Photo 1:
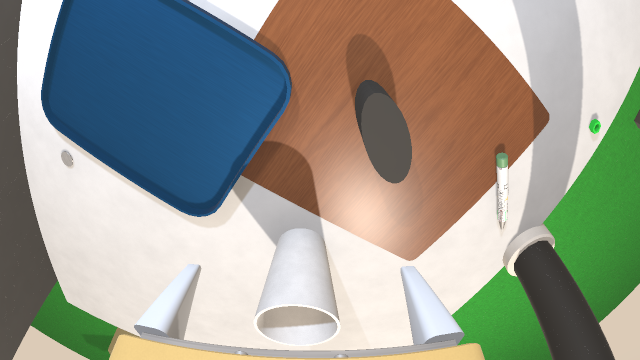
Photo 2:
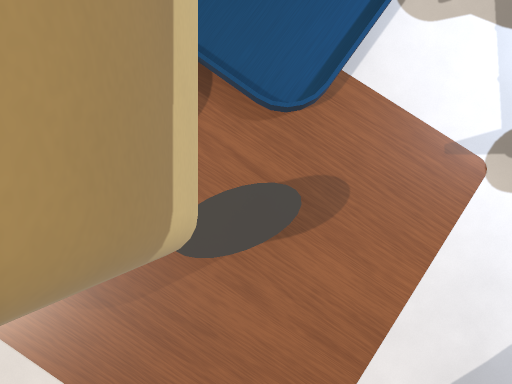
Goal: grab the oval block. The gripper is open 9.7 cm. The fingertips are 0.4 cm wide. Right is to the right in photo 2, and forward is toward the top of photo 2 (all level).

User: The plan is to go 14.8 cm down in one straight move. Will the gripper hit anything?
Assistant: Yes
